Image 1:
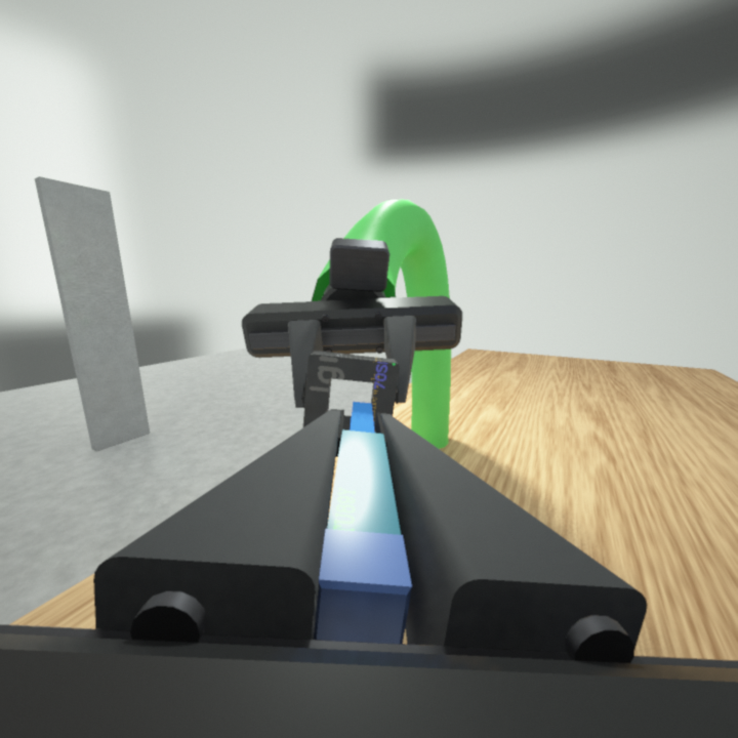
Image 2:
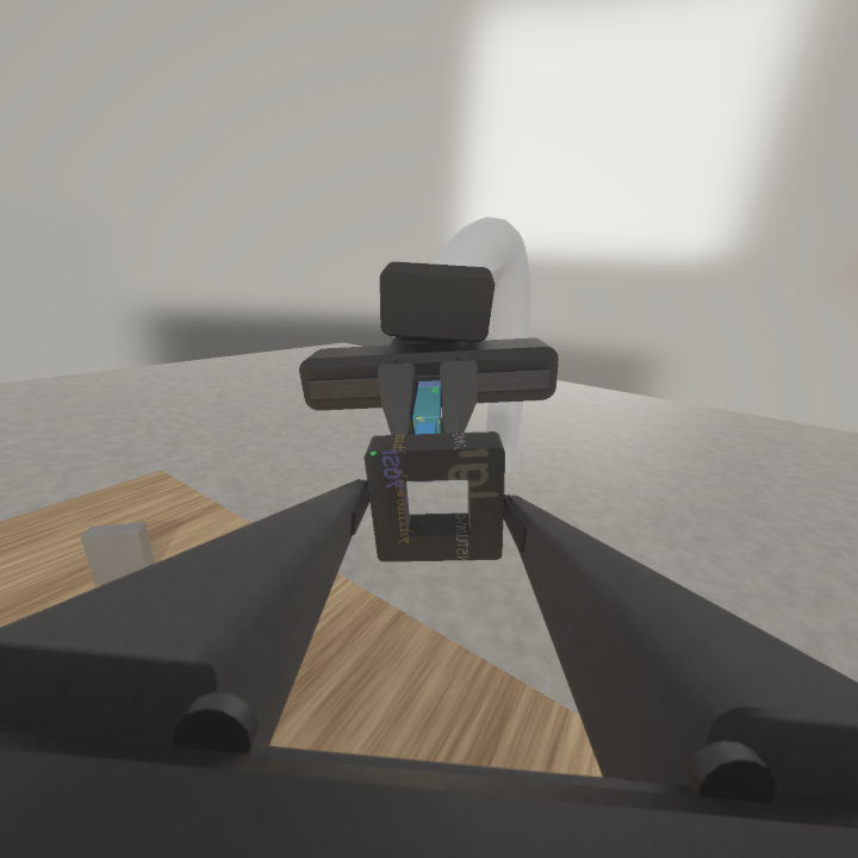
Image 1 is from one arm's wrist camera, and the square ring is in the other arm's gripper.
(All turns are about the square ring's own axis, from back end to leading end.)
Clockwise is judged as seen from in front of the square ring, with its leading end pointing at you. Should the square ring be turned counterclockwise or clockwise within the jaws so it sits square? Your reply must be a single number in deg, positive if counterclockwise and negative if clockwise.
9

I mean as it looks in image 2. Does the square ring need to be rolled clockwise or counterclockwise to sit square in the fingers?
clockwise

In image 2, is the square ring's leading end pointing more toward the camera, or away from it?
away
